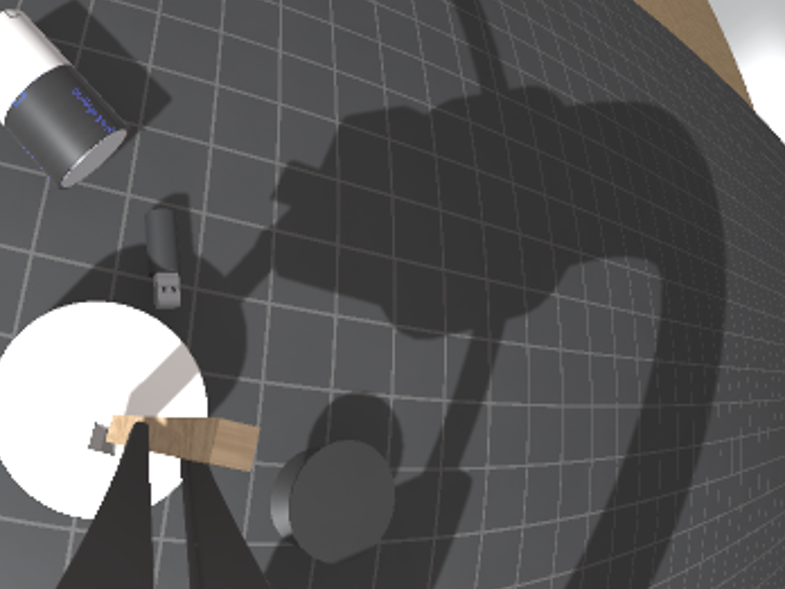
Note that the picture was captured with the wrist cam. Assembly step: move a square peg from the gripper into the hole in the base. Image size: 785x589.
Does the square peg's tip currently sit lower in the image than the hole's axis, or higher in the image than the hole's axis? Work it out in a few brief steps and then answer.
Leading end at [122, 431], hole at [104, 439]
Gap along the axis ≈ 6.5 mm
Pushed straight in, it lands at [117, 431]
Its miss has a component of 7.9 px up in the image
Scale that way ≈ 3.36 px/mm
Offset = 7.9 / 3.36 = 2.4 mm
So: Higher

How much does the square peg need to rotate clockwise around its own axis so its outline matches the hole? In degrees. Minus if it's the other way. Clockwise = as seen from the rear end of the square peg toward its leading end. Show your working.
Across its leading end, its midline runs from [118, 444] to [125, 418]
Matched to the hole, that would run from [118, 444] to [125, 418]
So it's rolled about 0°
So: 0

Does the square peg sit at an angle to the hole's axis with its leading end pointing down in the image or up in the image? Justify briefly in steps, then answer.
Leading end at [122, 431]
50 mm back along its center line: [188, 440]
If it were straight, that would be at [179, 433]
The difference has a component of 6.9 px down in the image
At about 4.83 px/mm, that's 6.9 / 4.83 = 1.4 mm
Its rear end leans asin(1.4 / 50) = 2° that way, so its leading end points up in the image
So: Up

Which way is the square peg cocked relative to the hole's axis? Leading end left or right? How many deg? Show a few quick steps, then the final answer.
Leading end at [122, 431]
50 mm back along its center line: [188, 440]
If it were straight, that would be at [179, 433]
The difference has a component of 8.3 px right
At about 4.71 px/mm, that's 8.3 / 4.71 = 1.8 mm
Its rear end leans asin(1.8 / 50) = 2° that way, so its leading end points left
So: 2 degrees left

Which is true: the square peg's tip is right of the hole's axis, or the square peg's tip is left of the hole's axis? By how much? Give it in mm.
3.6 mm right

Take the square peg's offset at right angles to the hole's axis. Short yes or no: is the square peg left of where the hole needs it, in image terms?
No
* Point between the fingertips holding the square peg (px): [163, 433]
